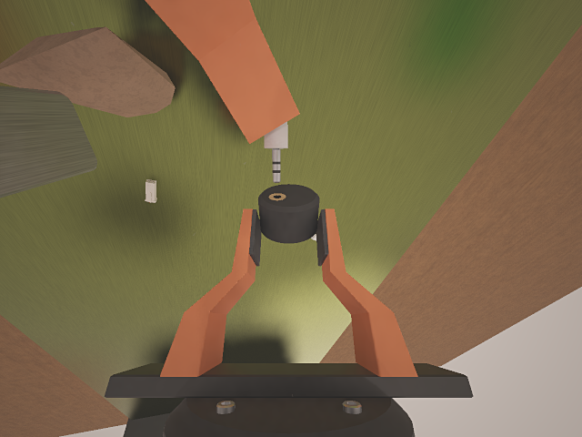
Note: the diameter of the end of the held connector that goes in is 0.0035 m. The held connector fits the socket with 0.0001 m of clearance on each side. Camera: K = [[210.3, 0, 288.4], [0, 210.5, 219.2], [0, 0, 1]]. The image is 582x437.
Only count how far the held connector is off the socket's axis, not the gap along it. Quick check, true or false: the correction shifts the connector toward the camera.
False

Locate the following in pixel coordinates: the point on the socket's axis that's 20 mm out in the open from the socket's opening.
(275,152)

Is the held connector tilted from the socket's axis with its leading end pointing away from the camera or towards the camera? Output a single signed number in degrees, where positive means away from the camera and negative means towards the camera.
-14

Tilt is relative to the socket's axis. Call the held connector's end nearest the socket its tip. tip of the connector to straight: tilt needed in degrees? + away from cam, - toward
+14°

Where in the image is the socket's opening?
(277,196)

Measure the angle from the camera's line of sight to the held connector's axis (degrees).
83

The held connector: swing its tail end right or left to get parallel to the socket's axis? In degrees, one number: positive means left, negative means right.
1

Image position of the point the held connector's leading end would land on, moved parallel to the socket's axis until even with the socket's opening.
(277,199)

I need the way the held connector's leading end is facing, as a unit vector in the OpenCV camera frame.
[0.00, 0.96, 0.29]

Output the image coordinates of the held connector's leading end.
(276,182)
